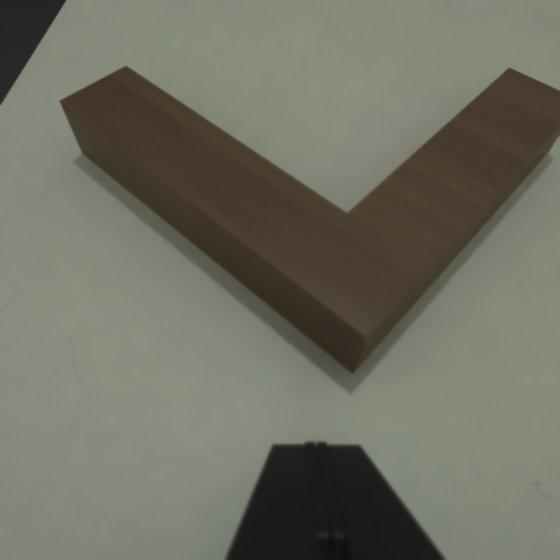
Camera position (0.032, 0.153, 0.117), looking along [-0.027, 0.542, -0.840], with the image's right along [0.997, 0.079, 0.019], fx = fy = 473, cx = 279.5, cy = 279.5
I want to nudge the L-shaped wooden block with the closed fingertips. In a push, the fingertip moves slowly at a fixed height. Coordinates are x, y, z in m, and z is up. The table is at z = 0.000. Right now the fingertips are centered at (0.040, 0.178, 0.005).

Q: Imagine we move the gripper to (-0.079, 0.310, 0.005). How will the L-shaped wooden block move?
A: It slides along with almost no turn.

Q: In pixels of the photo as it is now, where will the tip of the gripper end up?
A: (20, 74)

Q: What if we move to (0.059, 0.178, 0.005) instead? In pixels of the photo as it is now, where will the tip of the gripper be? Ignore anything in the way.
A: (400, 464)
